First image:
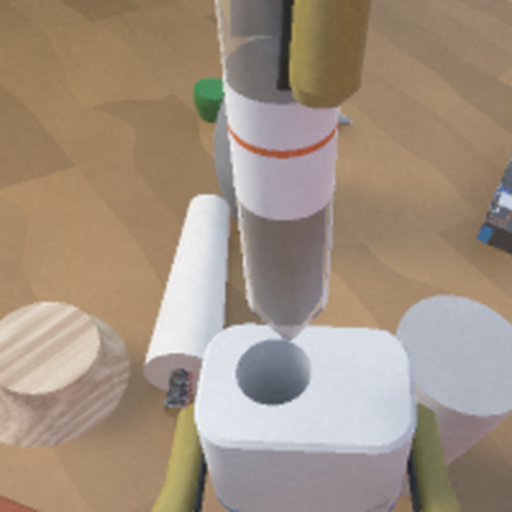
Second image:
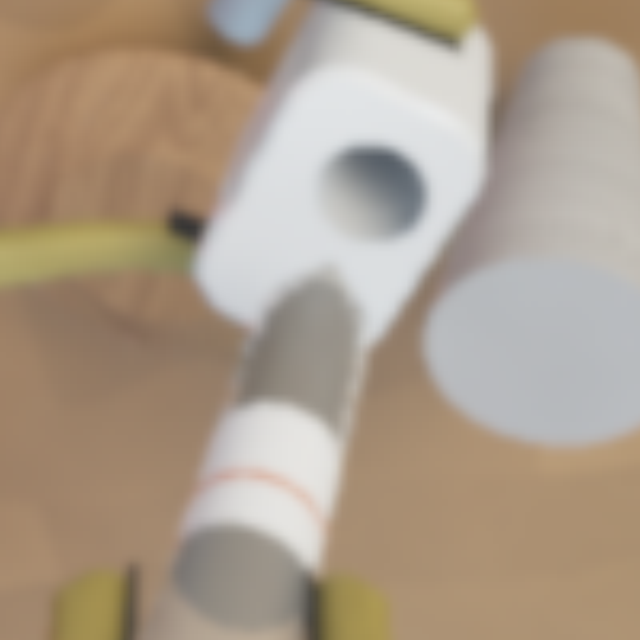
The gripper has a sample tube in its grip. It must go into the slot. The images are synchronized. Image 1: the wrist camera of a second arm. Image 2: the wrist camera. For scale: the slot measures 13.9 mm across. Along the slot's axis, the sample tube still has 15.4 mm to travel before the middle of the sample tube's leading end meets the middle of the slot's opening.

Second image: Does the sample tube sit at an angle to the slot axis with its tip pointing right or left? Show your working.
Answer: Tip at [328, 274]
50 mm back along its center line: [240, 576]
If it were straight, that would be at [263, 579]
The difference has a component of 22.4 px left
At about 11.71 px/mm, that's 22.4 / 11.71 = 1.9 mm
Its tail end leans asin(1.9 / 50) = 2° that way, so its tip points right
So: Right
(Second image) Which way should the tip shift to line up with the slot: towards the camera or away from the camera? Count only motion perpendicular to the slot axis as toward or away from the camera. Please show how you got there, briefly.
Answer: The second image: tip at [328, 274], slot at [371, 194]
The first image: tip at [288, 332], slot at [273, 370]
Let g be the gap along the axis, d the offset away from the second image's camera, and s the offset to the right in the second image
s ≈ -3.0 mm
In the second image it looks 9.6 mm out along the axis: 0.49 g + 0.87 d + 0.01 s = 9.6
In the first image it looks 3.0 mm across the axis (right is positive): 0.99 d - 0.16 s = 3.0
Solving: g = 15.1 mm, d = 2.5 mm
So: Towards
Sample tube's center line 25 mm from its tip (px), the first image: [286, 229]
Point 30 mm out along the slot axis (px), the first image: [264, 262]
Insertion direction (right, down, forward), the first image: [0.01, 0.69, 0.72]
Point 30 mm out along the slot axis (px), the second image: [345, 333]
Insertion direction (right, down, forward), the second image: [0.15, -0.48, 0.87]
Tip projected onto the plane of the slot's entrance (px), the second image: [343, 207]
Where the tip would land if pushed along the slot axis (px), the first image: [291, 381]
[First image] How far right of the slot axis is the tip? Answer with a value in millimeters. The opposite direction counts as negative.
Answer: +3.0
